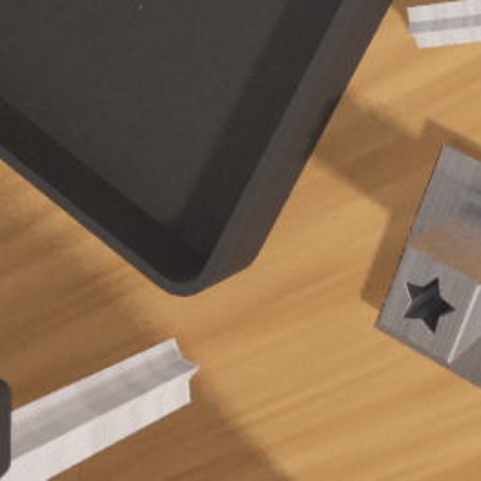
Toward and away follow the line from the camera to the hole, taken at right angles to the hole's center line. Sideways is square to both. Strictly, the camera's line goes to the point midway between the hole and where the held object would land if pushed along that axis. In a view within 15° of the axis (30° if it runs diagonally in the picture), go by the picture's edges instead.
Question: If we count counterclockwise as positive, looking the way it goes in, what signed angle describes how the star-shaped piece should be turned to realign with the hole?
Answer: -22°

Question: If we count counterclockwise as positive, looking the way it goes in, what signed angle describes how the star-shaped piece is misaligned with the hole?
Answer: 22°

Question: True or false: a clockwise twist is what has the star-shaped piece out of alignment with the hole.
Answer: False

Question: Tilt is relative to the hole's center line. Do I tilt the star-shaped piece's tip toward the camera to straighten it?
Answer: No.

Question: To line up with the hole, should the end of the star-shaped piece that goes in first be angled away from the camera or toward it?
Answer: away

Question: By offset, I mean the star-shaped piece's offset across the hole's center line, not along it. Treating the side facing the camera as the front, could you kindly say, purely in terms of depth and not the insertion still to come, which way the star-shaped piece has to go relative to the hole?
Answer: Toward the front

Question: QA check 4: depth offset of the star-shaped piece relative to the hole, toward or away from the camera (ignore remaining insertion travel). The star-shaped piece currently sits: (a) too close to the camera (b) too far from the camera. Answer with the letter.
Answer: b

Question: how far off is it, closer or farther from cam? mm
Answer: farther, 8.5 mm

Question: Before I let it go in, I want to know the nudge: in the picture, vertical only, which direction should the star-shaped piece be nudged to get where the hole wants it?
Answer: Down

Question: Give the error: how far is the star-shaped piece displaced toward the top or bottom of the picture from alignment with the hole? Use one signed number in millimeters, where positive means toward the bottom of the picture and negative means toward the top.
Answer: -11.5 mm

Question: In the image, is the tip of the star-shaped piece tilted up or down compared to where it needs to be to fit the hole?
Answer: down

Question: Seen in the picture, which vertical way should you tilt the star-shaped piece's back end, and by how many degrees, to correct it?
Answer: Down, 3°
